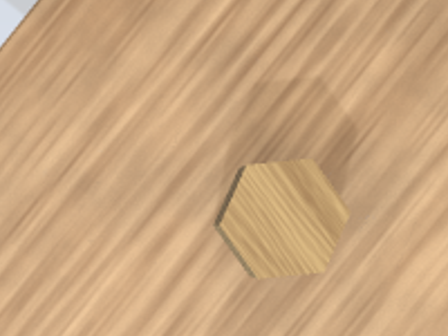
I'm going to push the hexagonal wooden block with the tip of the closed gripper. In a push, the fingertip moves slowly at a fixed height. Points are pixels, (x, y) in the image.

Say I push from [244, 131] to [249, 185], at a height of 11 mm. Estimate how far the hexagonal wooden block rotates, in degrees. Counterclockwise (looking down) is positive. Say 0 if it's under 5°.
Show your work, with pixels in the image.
In the image, it goes mostly down.
The center of mass is at [280, 218].
The push's line passes left of the center of mass.
Pushing down, left of the center of mass, turns it counterclockwise.
Answer: 14
